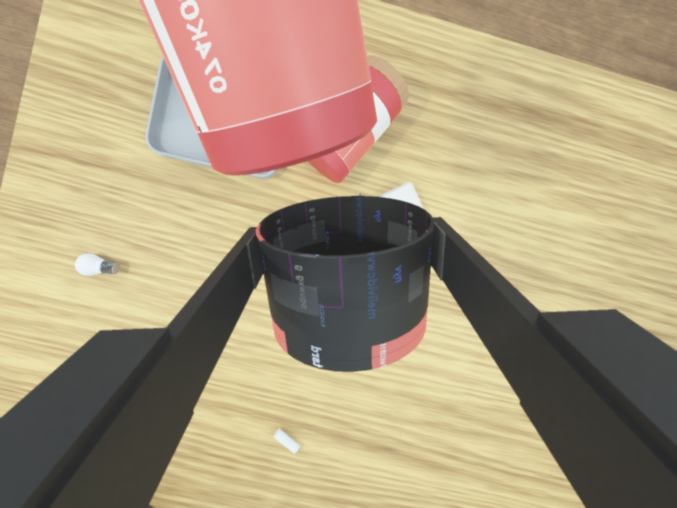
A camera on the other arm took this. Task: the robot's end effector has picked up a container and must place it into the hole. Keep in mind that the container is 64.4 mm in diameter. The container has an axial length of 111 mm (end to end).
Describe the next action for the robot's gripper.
Swing the container's back end 11 degrees right and 5 degrees away from the camera, pivoting on its leading end. Shift the container 0.016 m right and 0.011 m towards the camera. Then push it straight in.
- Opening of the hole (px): (343, 219)
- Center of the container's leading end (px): (295, 145)
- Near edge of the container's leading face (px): (293, 165)
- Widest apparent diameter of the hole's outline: 171 px
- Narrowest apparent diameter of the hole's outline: 58 px
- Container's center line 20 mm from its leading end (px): (278, 89)
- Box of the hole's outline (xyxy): [259, 196, 430, 255]
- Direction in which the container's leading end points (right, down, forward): [0.25, 0.83, 0.49]
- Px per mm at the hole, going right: 2.6
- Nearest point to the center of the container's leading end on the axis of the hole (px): (340, 146)
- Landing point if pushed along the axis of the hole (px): (302, 213)
